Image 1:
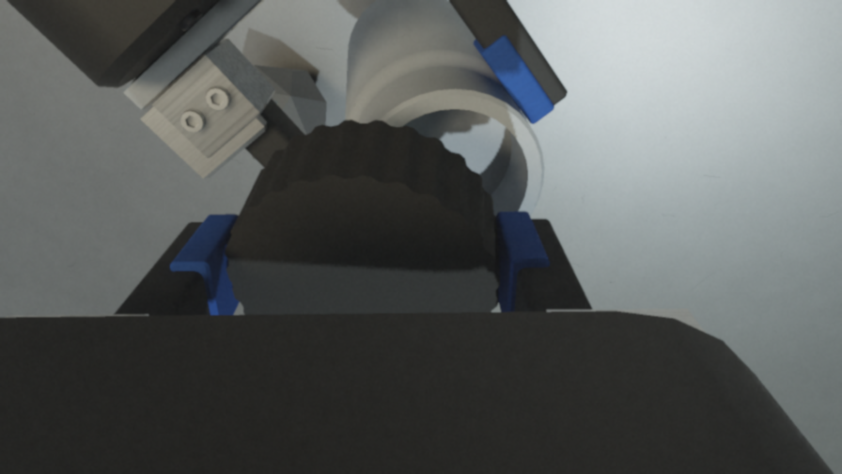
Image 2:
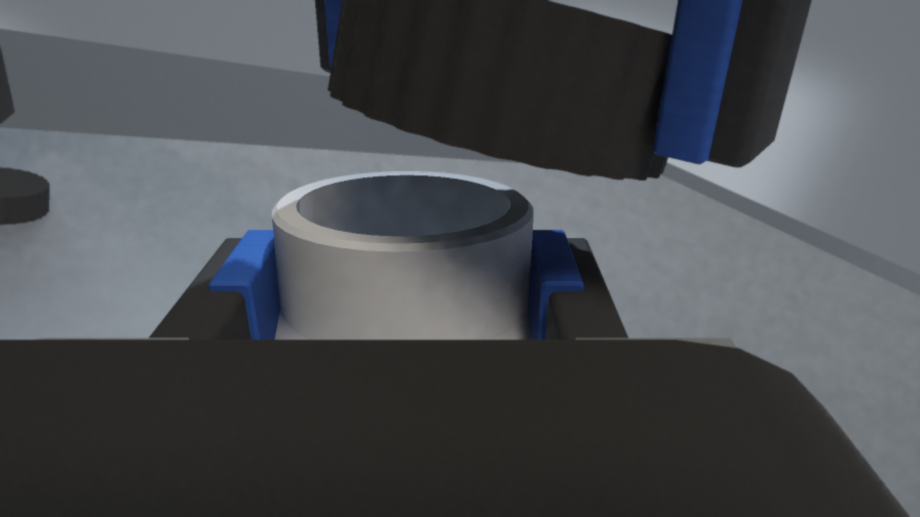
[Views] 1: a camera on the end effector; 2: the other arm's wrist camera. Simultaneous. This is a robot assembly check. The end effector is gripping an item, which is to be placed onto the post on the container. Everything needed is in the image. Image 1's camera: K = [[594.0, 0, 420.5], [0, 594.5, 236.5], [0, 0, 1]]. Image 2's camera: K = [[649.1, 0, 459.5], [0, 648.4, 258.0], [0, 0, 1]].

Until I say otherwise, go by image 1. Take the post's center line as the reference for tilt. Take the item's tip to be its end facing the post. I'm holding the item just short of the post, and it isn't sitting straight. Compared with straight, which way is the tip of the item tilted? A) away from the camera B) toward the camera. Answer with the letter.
B
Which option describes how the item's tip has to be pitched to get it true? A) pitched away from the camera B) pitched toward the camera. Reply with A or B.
A
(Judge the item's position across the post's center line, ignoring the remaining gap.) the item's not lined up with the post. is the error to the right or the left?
to the left
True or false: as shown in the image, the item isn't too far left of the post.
False
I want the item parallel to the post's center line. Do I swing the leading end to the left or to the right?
Left
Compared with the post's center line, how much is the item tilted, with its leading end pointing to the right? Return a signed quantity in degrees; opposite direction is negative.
10
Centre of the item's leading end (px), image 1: (374, 228)
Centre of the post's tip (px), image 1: (449, 185)
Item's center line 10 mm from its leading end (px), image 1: (367, 260)
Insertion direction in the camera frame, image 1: [-0.09, -0.53, 0.84]
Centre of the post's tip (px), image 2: (404, 201)
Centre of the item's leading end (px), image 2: (496, 126)
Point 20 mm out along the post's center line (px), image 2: (402, 85)
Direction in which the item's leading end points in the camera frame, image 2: [-0.23, 0.91, 0.34]
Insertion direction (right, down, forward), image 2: [-0.01, 0.93, 0.37]
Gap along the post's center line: 15 mm
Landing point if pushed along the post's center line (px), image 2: (493, 219)
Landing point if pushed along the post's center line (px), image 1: (372, 194)
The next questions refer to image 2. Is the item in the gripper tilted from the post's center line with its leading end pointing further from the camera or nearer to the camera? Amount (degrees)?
1° nearer
